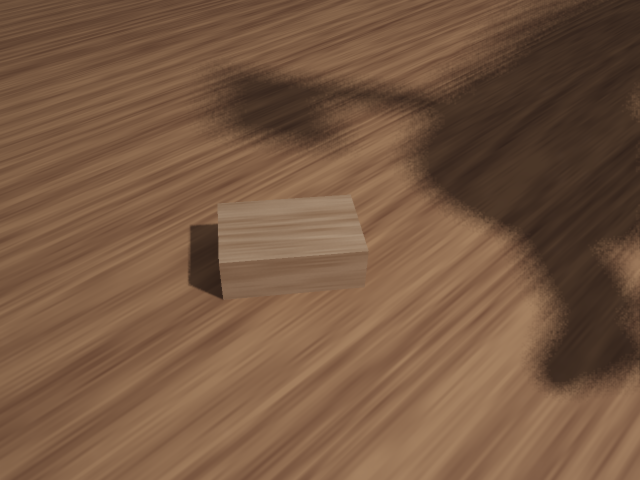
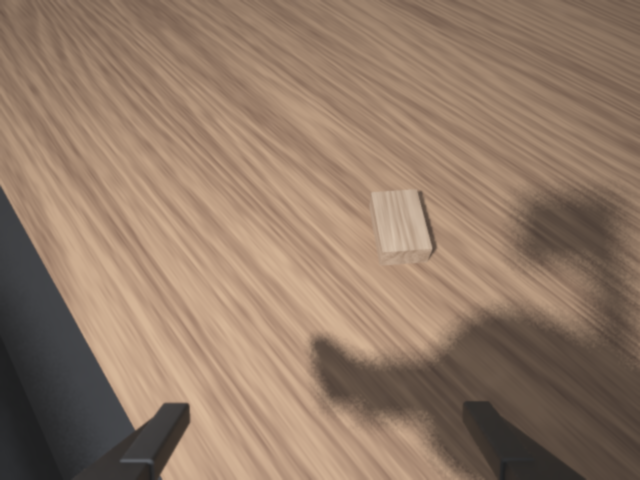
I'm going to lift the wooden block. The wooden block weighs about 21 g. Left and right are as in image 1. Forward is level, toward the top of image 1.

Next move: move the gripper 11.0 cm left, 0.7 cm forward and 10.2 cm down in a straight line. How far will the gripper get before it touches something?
All the way
